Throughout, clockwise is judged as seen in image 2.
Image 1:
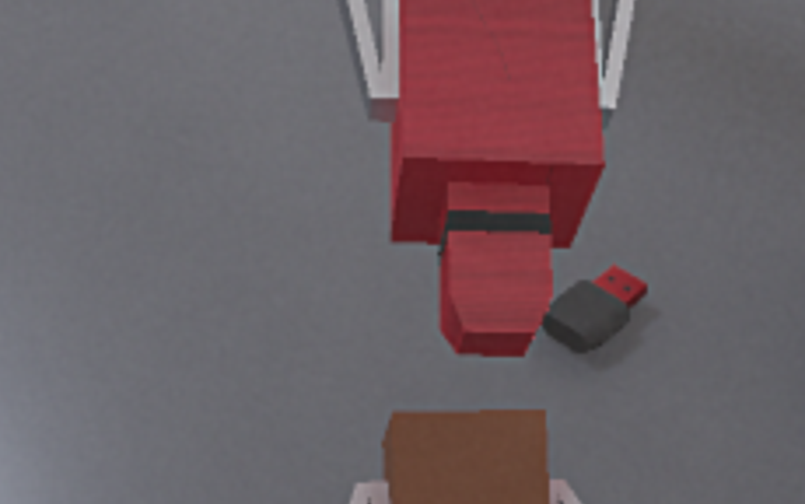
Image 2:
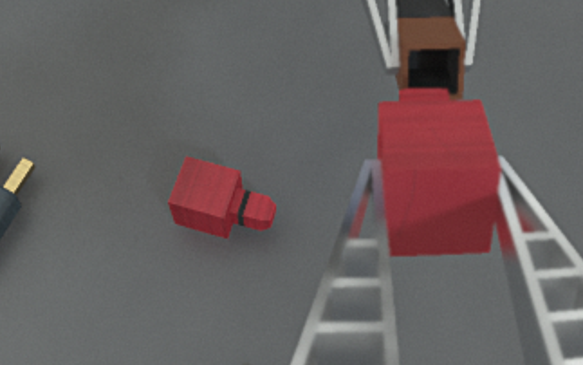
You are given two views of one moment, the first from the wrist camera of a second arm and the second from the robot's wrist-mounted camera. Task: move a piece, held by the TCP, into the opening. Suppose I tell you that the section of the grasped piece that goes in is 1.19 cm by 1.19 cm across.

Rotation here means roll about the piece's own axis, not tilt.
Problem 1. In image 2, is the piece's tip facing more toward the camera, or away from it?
Away
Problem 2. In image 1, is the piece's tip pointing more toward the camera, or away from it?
Toward
